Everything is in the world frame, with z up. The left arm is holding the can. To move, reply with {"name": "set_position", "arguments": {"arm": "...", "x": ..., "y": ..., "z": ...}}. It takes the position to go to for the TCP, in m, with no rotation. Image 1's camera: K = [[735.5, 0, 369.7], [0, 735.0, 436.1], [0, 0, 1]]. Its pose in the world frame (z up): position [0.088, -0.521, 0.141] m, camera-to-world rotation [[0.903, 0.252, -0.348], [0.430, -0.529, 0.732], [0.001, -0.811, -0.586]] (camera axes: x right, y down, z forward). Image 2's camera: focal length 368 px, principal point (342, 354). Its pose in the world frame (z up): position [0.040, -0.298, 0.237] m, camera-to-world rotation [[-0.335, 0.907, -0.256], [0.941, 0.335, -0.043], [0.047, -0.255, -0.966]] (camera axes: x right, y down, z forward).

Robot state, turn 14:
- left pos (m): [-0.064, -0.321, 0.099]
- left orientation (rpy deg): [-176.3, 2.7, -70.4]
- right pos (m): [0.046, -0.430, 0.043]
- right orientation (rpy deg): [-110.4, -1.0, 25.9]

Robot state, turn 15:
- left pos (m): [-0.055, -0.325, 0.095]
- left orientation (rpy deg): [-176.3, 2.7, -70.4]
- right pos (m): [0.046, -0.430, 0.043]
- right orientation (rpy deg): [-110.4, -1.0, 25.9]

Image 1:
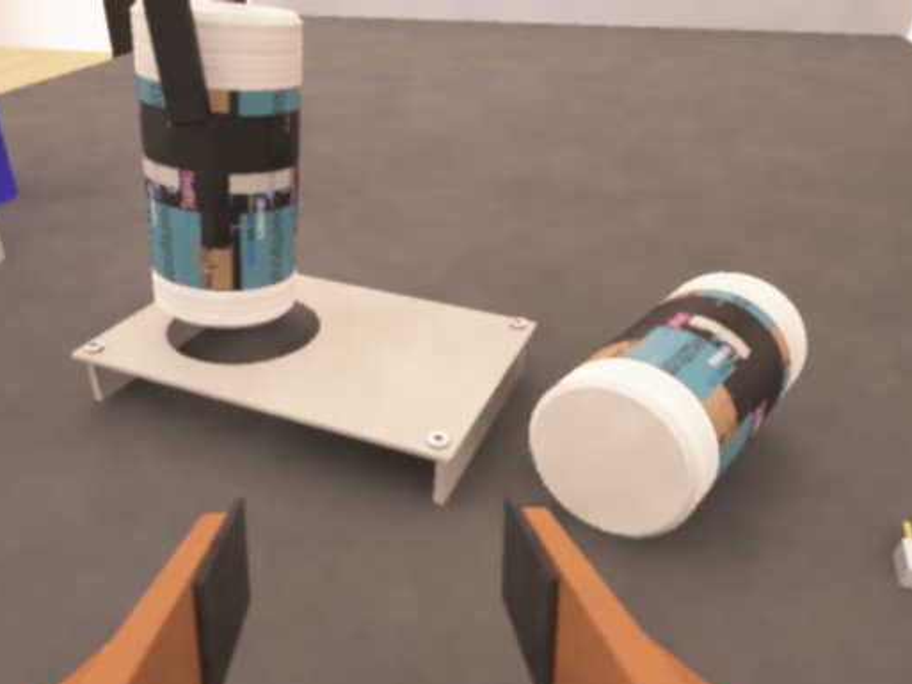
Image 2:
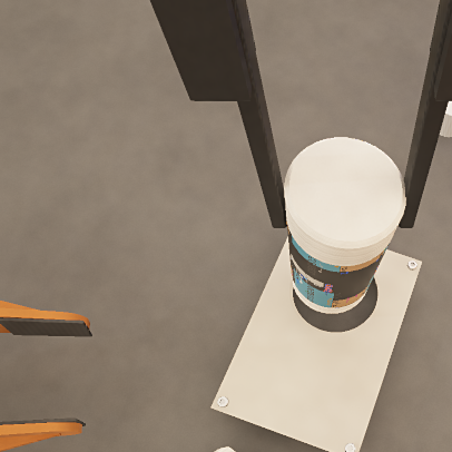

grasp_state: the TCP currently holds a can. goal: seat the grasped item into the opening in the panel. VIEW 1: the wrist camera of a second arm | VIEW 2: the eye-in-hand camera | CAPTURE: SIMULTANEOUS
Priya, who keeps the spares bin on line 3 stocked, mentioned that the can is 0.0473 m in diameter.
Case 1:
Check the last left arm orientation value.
[-176.3, 2.7, -70.4]
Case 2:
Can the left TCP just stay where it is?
{"name": "set_position", "arguments": {"arm": "left", "x": -0.055, "y": -0.325, "z": 0.095}}
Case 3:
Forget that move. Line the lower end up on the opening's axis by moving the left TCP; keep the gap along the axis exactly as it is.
{"name": "set_position", "arguments": {"arm": "left", "x": -0.052, "y": -0.320, "z": 0.095}}
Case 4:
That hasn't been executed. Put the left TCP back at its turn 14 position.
{"name": "set_position", "arguments": {"arm": "left", "x": -0.064, "y": -0.321, "z": 0.099}}
